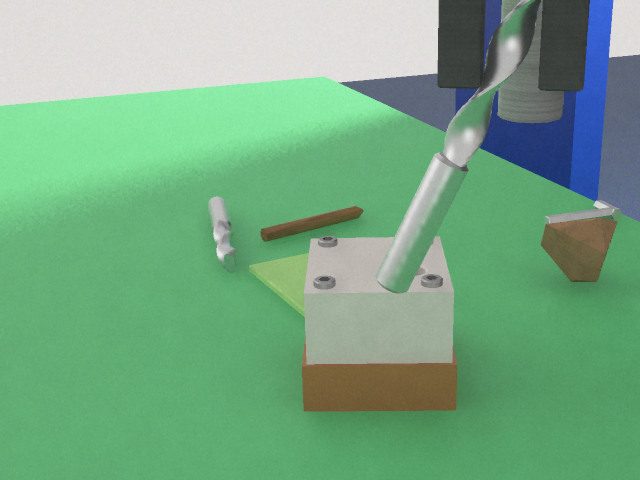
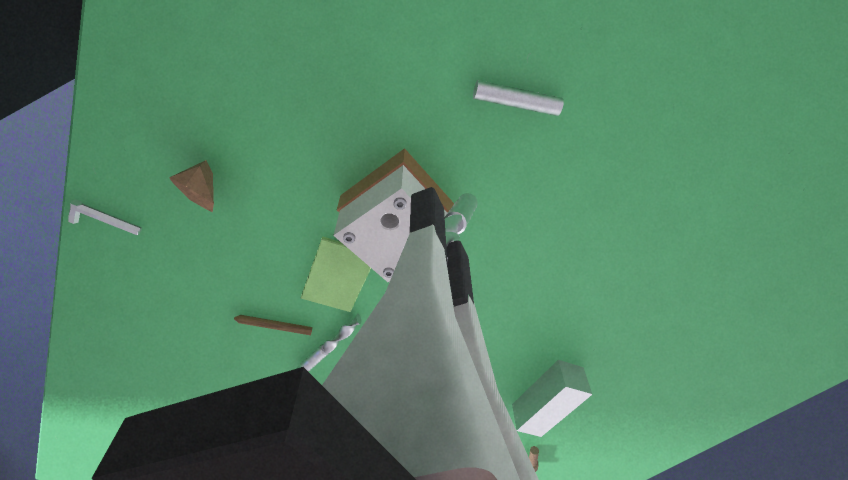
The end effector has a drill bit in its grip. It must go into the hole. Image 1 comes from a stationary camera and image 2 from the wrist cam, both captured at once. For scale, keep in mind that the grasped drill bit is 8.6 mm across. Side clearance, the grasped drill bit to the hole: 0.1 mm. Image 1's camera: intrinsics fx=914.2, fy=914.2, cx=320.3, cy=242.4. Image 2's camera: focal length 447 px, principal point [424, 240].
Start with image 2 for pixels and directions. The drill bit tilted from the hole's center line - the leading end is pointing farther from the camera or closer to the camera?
Farther

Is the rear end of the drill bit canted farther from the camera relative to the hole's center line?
No

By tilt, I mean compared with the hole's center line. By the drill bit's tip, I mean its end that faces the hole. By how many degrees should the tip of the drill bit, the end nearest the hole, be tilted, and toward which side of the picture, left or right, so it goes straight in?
13° to the left

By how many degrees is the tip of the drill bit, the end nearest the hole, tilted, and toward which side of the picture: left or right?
13° to the right

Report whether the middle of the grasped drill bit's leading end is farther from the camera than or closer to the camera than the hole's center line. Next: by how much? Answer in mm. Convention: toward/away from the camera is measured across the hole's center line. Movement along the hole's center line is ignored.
Closer, 18.5 mm

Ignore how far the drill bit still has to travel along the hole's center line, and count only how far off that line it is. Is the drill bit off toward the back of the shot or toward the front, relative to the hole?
Toward the front

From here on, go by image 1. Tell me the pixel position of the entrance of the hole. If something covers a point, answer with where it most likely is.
[410, 269]

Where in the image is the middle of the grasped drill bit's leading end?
[390, 285]

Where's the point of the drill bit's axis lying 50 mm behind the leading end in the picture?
[483, 98]

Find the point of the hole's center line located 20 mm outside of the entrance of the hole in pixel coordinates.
[410, 202]

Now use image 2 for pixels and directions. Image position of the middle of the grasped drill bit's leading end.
[467, 202]

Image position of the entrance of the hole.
[389, 221]

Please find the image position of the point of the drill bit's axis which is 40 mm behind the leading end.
[451, 227]

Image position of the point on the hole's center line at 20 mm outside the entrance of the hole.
[387, 248]

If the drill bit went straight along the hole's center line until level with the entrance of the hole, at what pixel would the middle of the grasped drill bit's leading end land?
[465, 188]

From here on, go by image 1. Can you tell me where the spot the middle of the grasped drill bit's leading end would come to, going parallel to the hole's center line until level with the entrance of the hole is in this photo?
[390, 329]
